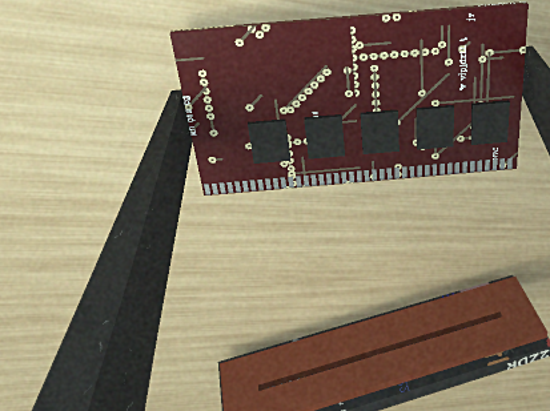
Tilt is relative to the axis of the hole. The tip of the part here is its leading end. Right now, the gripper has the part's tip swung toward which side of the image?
Left
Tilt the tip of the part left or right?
Right
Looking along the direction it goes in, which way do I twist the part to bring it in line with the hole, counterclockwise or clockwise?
Twist it 10° counterclockwise.
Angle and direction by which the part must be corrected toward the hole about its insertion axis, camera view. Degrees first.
10° counterclockwise
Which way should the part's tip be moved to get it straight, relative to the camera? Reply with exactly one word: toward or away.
away
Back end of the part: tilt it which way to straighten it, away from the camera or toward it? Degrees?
Toward the camera, 5°
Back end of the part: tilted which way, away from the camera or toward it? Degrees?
Away from the camera, 5°
